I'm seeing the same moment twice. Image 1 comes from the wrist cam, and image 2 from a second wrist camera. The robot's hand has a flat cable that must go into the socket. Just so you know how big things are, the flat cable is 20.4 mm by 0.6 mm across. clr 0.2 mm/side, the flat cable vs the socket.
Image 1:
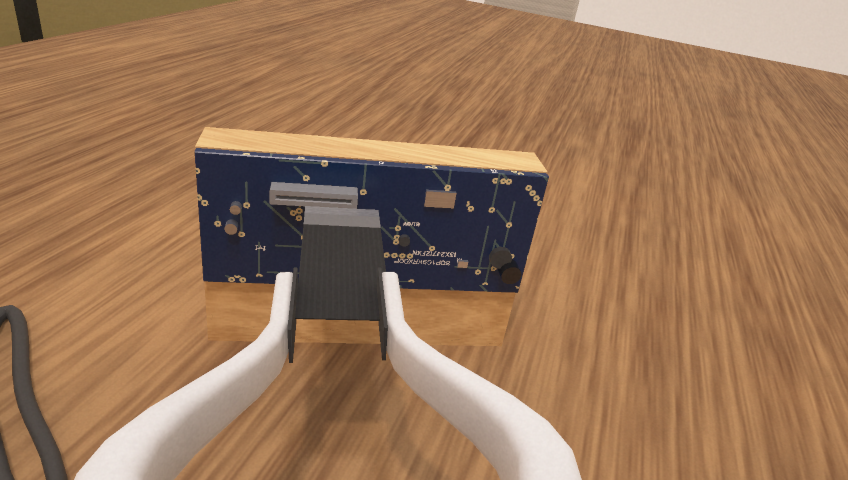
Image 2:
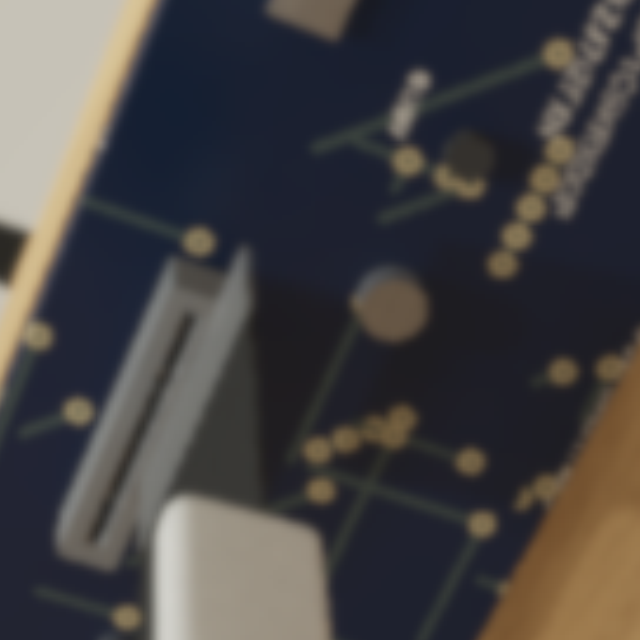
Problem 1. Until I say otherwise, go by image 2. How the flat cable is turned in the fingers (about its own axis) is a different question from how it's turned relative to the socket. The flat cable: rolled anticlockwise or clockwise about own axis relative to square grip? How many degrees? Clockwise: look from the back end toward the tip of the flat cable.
Clockwise, 3°
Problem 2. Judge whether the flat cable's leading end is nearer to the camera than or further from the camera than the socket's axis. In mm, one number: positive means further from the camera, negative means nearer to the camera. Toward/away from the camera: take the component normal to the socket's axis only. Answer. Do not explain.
-7.0
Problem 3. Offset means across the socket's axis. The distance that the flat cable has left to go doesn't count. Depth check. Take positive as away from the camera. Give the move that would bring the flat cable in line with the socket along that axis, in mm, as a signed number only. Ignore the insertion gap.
+7.0
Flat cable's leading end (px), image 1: (342, 208)
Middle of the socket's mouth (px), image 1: (314, 199)
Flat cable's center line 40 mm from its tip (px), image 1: (343, 294)
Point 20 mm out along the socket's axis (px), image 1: (311, 236)
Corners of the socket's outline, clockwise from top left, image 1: (276, 195), (351, 200), (351, 203), (276, 199)
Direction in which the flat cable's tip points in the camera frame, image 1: [-0.12, -0.53, 0.84]
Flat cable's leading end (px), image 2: (193, 366)
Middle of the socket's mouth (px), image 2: (141, 433)
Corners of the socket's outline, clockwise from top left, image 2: (186, 314), (199, 319), (99, 546), (87, 542)
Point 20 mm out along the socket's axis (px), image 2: (139, 581)
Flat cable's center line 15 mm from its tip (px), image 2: (196, 472)
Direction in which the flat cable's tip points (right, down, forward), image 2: [-0.12, -0.53, 0.84]
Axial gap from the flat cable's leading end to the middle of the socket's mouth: 2.5 mm
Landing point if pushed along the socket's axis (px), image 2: (193, 350)
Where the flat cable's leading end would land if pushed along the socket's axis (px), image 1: (342, 204)
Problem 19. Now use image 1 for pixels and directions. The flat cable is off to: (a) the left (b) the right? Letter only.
b
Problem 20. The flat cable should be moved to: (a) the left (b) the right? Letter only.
a
